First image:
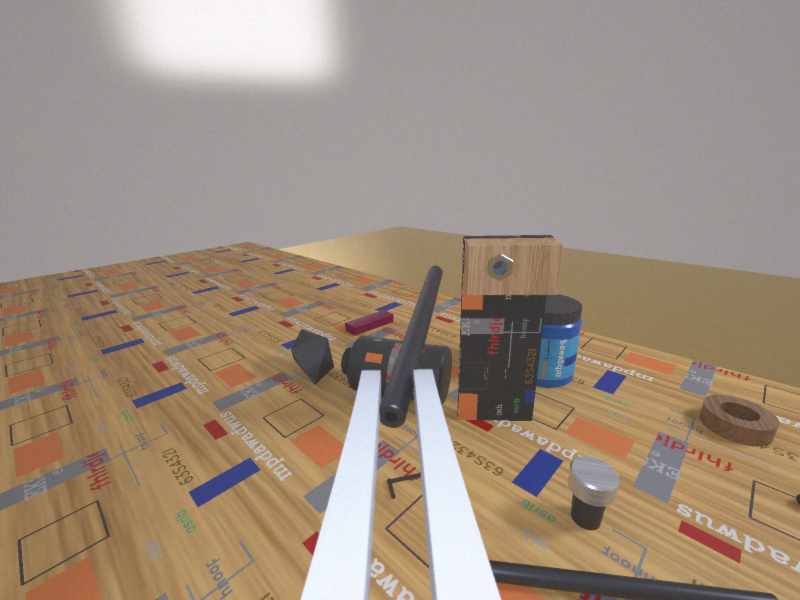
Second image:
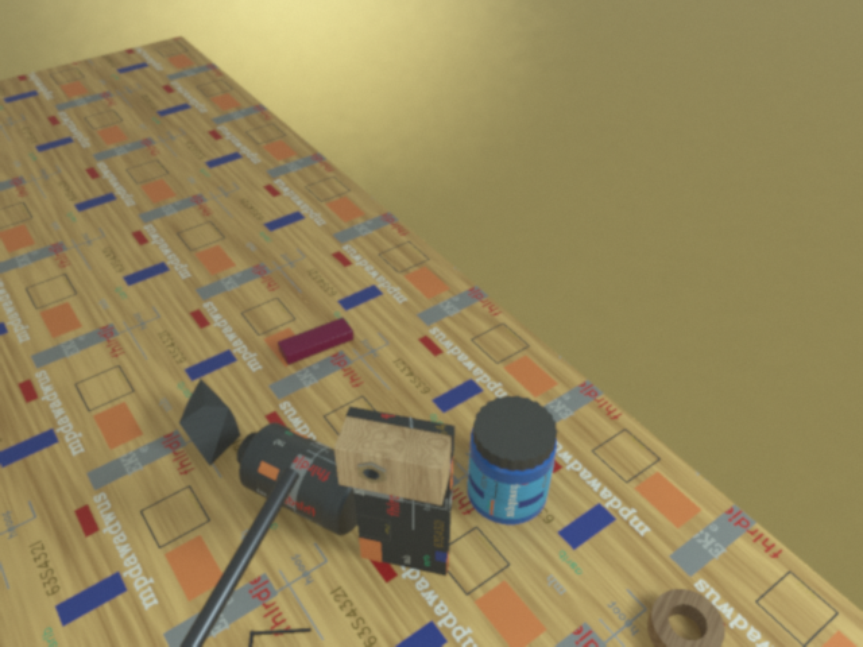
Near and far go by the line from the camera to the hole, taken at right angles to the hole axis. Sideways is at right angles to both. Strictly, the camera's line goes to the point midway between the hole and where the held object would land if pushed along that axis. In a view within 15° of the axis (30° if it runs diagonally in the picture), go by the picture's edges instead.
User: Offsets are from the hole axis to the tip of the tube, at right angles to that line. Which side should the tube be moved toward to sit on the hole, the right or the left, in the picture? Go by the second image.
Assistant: right
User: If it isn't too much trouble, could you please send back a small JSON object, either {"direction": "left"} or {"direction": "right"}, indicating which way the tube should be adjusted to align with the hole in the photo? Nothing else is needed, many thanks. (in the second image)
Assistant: {"direction": "right"}
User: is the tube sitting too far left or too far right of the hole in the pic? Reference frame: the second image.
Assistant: too far left
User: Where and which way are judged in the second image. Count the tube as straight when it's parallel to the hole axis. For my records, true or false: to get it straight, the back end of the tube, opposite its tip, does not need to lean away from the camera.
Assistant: True
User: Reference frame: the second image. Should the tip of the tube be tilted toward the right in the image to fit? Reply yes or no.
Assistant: no
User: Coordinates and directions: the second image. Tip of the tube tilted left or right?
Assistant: Right
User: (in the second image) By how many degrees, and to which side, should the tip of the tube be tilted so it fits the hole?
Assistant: 6° to the left
